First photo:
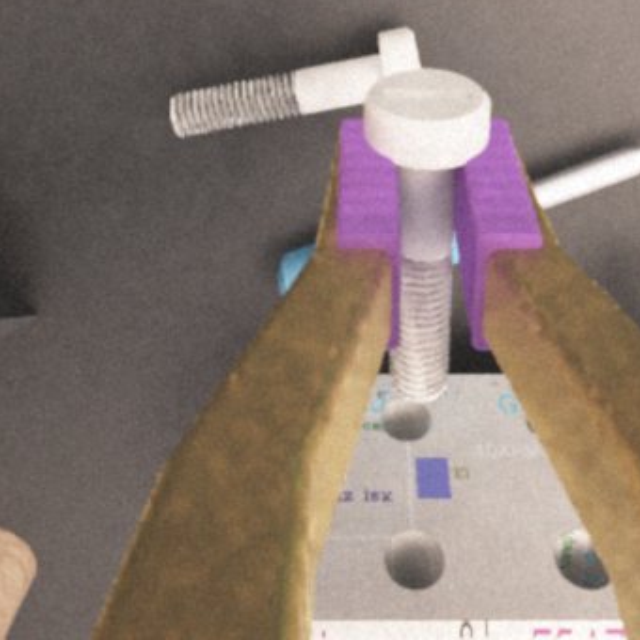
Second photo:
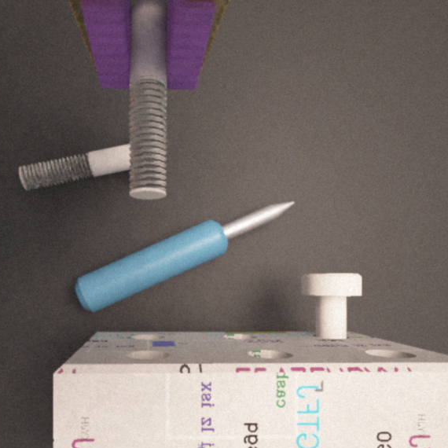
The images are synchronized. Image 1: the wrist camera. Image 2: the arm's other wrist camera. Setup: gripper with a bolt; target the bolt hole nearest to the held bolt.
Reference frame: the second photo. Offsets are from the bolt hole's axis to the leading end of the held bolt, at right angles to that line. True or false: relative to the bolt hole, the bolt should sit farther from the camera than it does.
False

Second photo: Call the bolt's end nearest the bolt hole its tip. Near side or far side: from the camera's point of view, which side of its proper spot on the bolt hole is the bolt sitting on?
Far side
